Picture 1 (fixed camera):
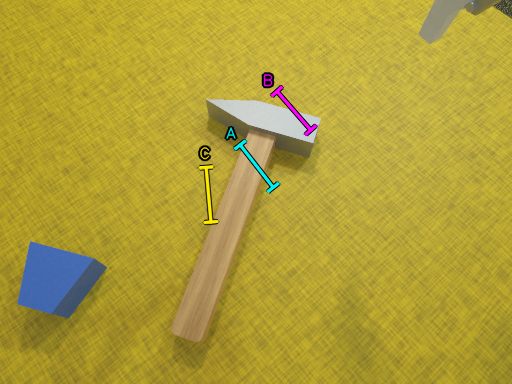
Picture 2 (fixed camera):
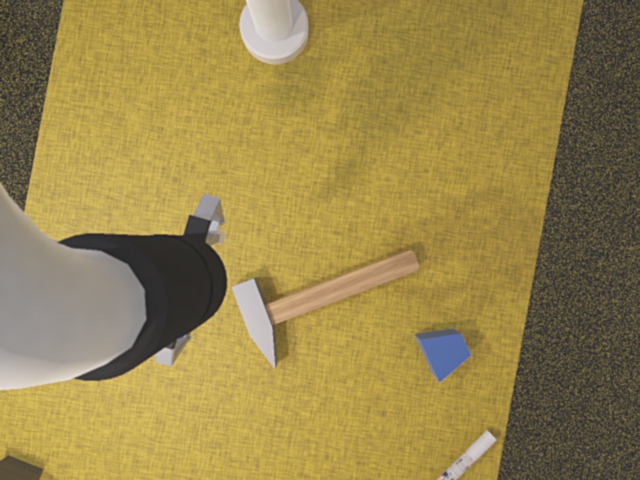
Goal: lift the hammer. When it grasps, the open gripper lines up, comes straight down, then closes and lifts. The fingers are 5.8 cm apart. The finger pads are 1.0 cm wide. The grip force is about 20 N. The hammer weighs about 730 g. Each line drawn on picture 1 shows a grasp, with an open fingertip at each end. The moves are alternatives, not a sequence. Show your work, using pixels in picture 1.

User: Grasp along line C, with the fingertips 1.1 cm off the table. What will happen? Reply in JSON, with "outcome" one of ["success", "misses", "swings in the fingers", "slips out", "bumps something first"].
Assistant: Open fingertips: [206, 167] and [210, 222]
Way in: a finger hits the hammer at [215, 227].
Answer: {"outcome": "bumps something first"}

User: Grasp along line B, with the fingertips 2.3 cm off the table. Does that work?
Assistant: Open fingertips: [277, 91] and [310, 130]
Way in: a finger hits the hammer at [315, 124].
Answer: No.
